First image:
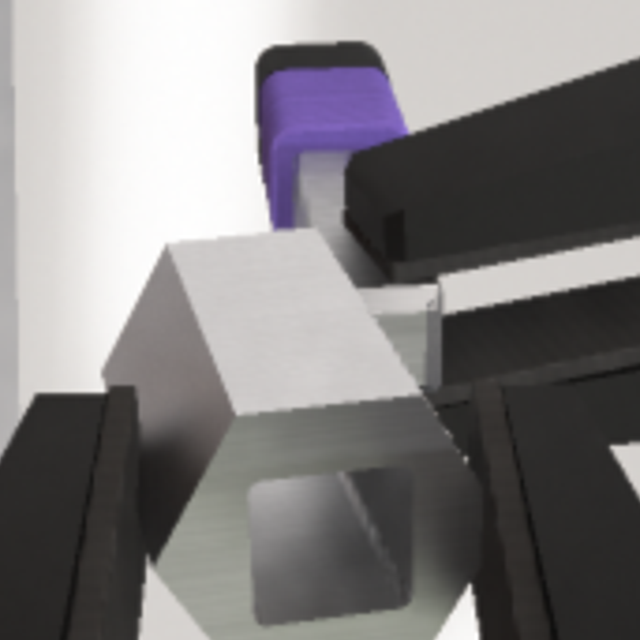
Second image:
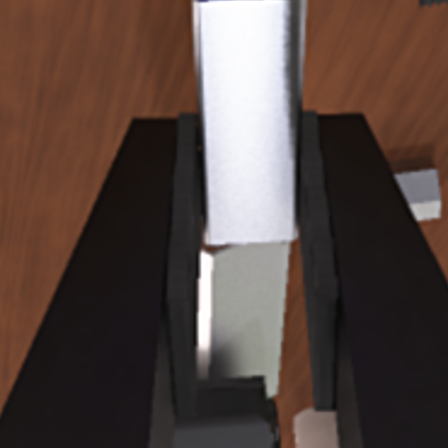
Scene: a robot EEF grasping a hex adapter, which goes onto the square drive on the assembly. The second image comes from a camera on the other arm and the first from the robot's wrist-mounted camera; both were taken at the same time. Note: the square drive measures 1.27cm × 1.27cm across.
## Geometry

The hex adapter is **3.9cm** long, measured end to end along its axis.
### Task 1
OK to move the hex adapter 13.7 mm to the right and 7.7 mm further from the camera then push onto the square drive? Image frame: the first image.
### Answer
Not yet. Swing the hex adapter's rear end 8° to the left, pivoting on its leading end. Then make that move, and guide it straight on.
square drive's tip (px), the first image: (384, 351)
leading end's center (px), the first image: (246, 354)
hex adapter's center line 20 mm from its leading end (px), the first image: (286, 443)
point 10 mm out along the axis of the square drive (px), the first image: (396, 396)
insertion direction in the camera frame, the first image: [-0.08, -0.54, 0.84]
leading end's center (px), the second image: (207, 193)
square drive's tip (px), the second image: (248, 218)
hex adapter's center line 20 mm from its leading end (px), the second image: (205, 287)
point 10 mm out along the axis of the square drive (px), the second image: (248, 264)
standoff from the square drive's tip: 9.8 mm
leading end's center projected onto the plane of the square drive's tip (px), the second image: (205, 147)
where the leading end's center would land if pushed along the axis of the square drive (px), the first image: (241, 311)
